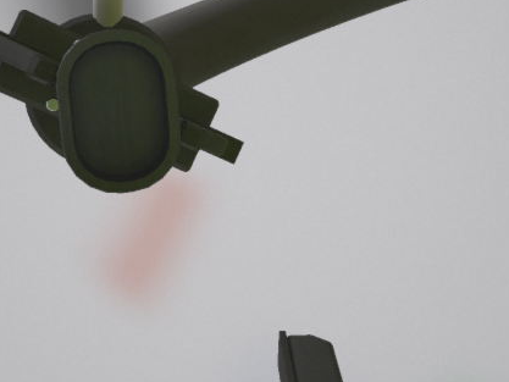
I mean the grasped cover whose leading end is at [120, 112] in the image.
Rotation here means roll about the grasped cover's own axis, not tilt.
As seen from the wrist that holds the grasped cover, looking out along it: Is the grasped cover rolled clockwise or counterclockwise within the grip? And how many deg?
Clockwise, 29.7 deg

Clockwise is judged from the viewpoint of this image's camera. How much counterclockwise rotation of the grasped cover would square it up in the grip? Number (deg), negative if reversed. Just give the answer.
-29.7

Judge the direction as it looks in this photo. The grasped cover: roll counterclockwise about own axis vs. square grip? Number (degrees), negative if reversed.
+29.7

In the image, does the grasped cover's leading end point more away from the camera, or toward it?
Toward

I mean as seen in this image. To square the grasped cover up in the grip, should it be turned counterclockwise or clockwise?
Clockwise
